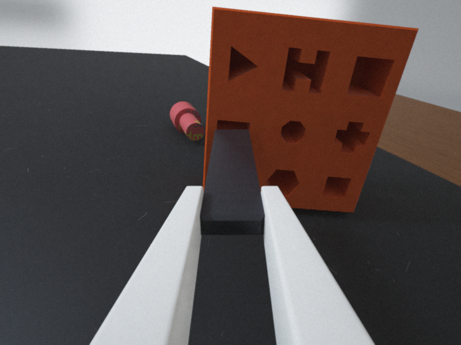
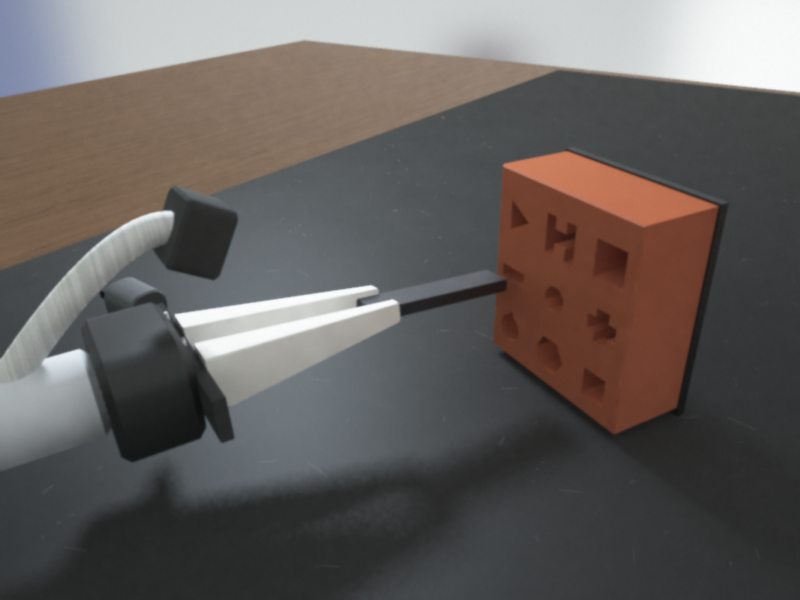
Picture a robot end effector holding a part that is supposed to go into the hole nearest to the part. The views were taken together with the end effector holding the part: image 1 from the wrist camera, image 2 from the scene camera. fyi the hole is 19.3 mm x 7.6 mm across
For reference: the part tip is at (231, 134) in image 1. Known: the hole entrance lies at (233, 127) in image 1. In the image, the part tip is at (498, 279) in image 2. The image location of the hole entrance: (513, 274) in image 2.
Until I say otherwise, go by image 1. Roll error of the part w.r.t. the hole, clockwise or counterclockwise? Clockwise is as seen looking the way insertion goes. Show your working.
Across its tip, its midline runs from (217, 134) to (246, 134)
Matched to the hole, that would run from (217, 133) to (246, 136)
So it's rolled about 5° counterclockwise
Answer: Counterclockwise

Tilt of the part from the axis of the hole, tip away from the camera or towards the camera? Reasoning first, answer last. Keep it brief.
Tip at (231, 134)
50 mm back along its center line: (232, 173)
If it were straight, that would be at (231, 178)
The difference has a component of 4.5 px towards the camera
At about 2.17 px/mm, that's 4.5 / 2.17 = 2.1 mm
Its back end leans asin(2.1 / 50) = 2° that way, so its tip points away from the camera
Answer: Away

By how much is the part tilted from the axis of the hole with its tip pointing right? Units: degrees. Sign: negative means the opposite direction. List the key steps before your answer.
Tip at (231, 134)
50 mm back along its center line: (232, 173)
If it were straight, that would be at (231, 178)
The difference has a component of 0.2 px right
At about 2.47 px/mm, that's 0.2 / 2.47 = 0.1 mm
Its back end leans asin(0.1 / 50) = 0° that way
Answer: 0

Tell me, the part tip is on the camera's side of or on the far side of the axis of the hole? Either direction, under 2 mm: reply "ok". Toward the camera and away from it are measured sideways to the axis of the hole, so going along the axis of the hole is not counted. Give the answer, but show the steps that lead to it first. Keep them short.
Image 1: tip at (231, 134), hole at (233, 127)
Image 2: tip at (498, 279), hole at (513, 274)
Let g be the gap along the axis, d the offset away from image 1's camera, and s the offset to the right in image 1
s ≈ -0.7 mm
In image 1 it looks 4.1 mm out along the axis: 0.32 g + 0.95 d + 0.01 s = 4.1
In image 2 it looks 9.0 mm out along the axis: 0.83 g + 0.25 d - 0.51 s = 9.0
Solving: g = 10.1 mm, d = 0.9 mm
Answer: ok

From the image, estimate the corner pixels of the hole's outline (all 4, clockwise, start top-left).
(217, 119), (250, 122), (248, 134), (216, 132)

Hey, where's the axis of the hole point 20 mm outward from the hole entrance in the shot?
(233, 139)

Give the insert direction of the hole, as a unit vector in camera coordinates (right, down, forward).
[0.00, -0.46, 0.89]

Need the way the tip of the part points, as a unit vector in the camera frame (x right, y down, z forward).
[0.00, -0.42, 0.91]

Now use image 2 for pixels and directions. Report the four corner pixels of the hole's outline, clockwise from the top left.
(503, 262), (524, 275), (523, 287), (502, 274)

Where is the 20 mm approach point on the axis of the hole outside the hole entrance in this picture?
(484, 282)

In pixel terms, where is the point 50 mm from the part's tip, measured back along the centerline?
(422, 297)

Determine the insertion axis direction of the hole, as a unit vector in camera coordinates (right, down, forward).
[0.87, -0.25, 0.42]

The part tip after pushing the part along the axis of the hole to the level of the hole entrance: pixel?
(512, 275)

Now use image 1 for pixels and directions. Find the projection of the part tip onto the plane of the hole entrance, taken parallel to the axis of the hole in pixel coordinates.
(231, 128)
